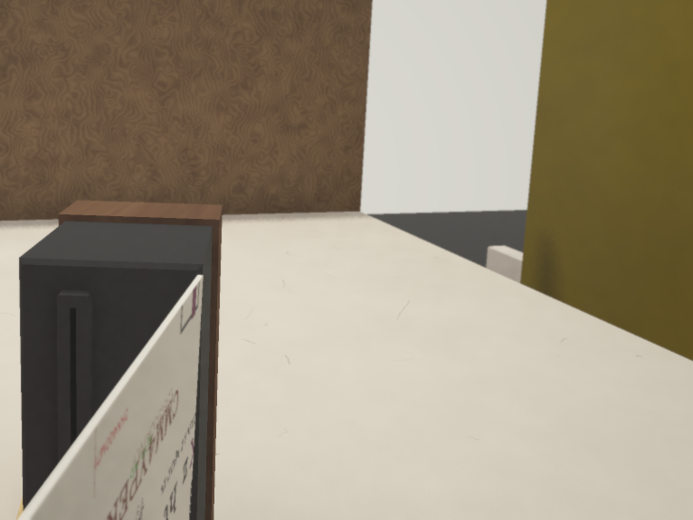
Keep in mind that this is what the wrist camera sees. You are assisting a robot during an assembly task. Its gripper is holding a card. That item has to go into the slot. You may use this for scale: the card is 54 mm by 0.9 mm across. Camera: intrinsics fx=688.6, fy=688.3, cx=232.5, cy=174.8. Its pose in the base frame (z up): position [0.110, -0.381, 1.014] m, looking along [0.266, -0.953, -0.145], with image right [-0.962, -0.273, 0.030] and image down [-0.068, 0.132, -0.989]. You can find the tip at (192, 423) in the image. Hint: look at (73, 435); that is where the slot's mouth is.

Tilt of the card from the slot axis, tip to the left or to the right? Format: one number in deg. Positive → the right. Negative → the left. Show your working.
Tip at (192, 423)
20 mm back along its center line: (160, 495)
If it were straight, that would be at (181, 493)
The difference has a component of 18.9 px to the left
At about 6.91 px/mm, that's 18.9 / 6.91 = 2.7 mm
Its rear end leans asin(2.7 / 20) = 8° that way, so its tip points to the right
Answer: 8
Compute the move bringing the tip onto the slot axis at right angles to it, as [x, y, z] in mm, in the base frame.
[24.9, 6.4, -14.0]
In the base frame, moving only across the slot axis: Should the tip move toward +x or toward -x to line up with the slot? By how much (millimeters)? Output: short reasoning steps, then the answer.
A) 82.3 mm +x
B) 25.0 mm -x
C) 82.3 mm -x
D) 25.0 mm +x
Move to the right ≈ -20.4 mm, along [-0.93, -0.24, -0.30]
Move further from the camera ≈ 20.9 mm, along [0.29, 0.07, -0.96]
x: -20.4 × -0.93 + 20.9 × 0.29 = 25.0 mm
Answer: D
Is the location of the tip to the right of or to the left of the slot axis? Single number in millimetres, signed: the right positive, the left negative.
20.4
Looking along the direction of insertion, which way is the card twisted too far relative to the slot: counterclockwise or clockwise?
clockwise
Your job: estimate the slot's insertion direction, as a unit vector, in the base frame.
[0.25, -0.97, 0.00]
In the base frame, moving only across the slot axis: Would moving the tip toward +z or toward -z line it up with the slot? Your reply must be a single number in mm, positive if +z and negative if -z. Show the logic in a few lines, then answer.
Move to the right ≈ -20.4 mm, along [-0.93, -0.24, -0.30]
Move further from the camera ≈ 20.9 mm, along [0.29, 0.07, -0.96]
z: -20.4 × -0.3 + 20.9 × -0.96 = -13.9 mm
Answer: -13.9
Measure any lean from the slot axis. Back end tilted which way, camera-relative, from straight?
Away from the camera.
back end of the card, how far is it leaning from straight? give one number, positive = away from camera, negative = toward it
+4°
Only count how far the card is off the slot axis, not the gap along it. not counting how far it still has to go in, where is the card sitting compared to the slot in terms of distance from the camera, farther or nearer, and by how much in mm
nearer, 20.9 mm
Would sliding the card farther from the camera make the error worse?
No
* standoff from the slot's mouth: 19.0 mm
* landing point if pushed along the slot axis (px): (200, 376)
